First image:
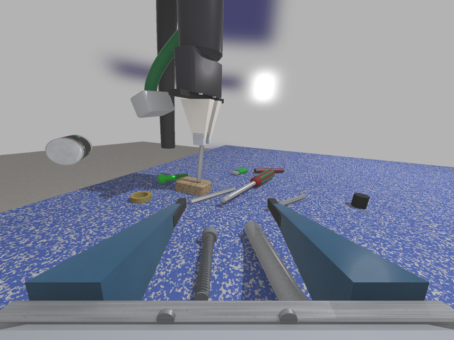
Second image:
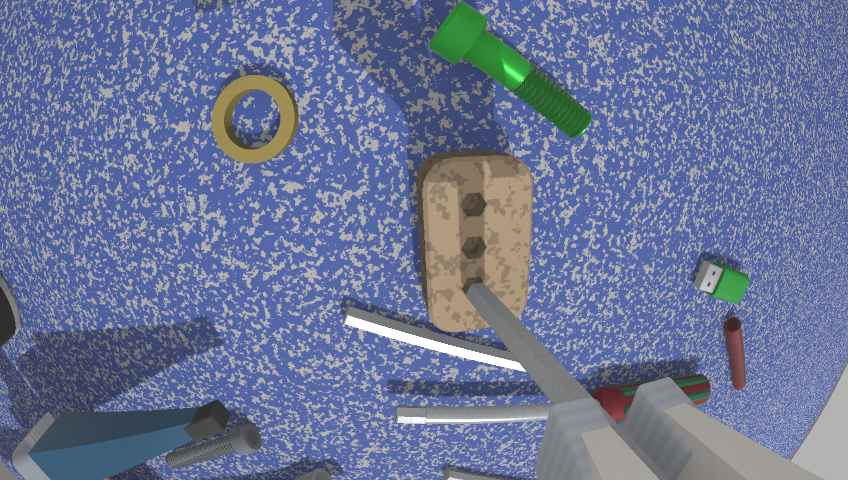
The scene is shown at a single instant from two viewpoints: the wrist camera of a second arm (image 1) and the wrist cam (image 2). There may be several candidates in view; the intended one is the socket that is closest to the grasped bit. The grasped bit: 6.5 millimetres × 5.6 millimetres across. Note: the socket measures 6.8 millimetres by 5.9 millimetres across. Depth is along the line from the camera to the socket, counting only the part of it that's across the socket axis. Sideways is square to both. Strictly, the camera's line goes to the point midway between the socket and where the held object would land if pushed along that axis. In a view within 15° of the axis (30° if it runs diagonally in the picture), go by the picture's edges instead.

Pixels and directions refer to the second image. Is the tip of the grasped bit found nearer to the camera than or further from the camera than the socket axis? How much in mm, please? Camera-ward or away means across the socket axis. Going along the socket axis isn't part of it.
0.0 mm

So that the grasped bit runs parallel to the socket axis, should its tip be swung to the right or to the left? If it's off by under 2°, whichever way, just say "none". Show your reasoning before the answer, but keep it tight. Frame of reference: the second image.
Tip at [476, 292]
30 mm back along its center line: [531, 355]
If it were straight, that would be at [514, 358]
The difference has a component of 16.8 px to the right
At about 5.0 px/mm, that's 16.8 / 5.0 = 3.4 mm
Its back end leans asin(3.4 / 30) = 7° that way, so its tip points to the left
=> right
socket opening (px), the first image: [198, 182]
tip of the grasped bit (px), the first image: [198, 180]
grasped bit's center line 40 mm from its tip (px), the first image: [201, 152]
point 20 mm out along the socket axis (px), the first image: [199, 169]
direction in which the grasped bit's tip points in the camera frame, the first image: [-0.11, 0.98, 0.15]
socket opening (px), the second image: [474, 288]
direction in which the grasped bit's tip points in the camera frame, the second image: [-0.26, -0.31, 0.91]
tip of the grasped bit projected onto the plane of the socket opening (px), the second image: [474, 288]
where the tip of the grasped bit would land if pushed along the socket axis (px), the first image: [198, 182]

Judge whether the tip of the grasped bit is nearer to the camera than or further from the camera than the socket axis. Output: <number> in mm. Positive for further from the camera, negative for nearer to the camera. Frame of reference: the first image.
0.0
